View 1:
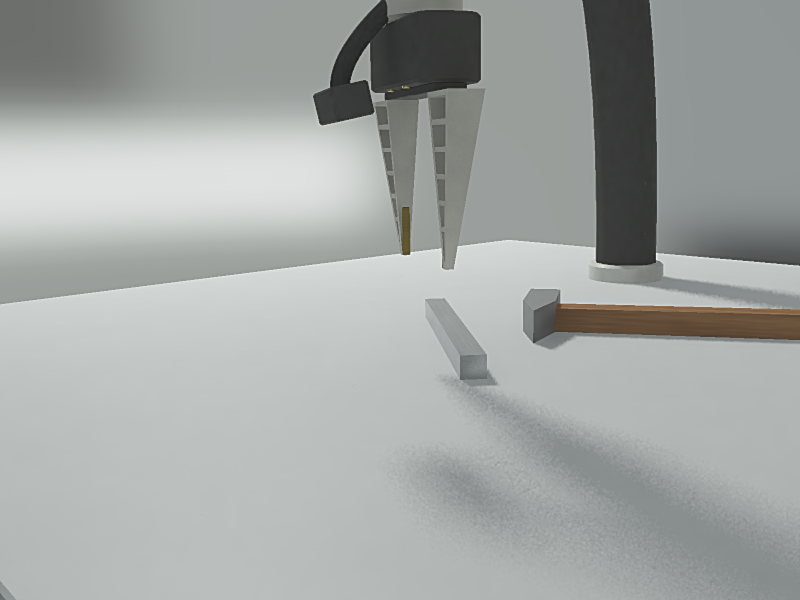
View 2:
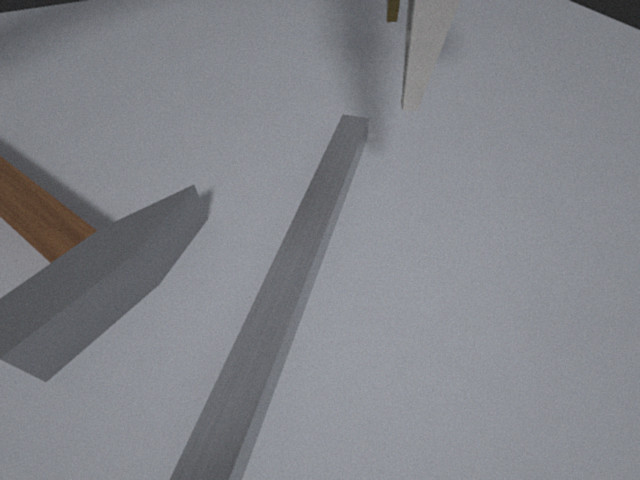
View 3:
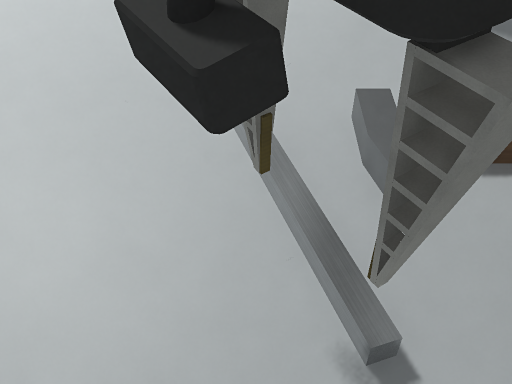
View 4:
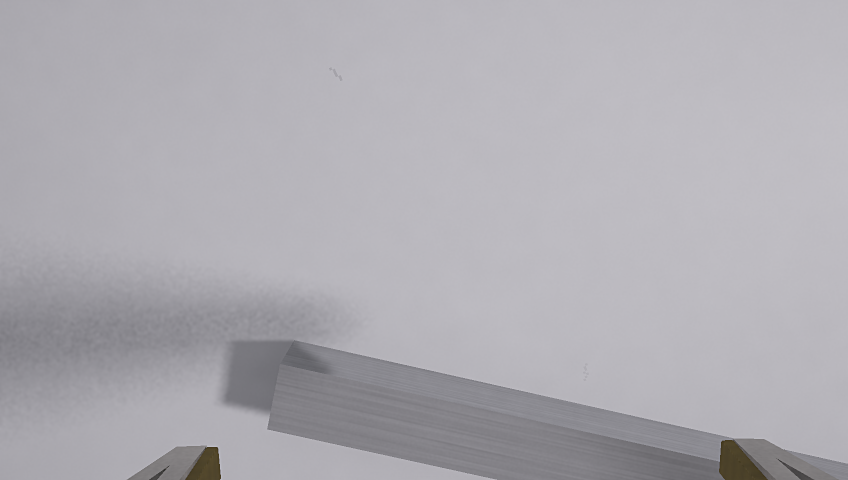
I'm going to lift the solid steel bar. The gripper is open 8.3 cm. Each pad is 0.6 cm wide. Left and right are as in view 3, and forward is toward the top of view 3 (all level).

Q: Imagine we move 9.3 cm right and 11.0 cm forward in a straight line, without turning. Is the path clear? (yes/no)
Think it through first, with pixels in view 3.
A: Path of the gripper's tip: (314, 219) to (446, 96)
Height above the table: 8.0 cm to 8.0 cm
Nothing is in the way.
Answer: yes
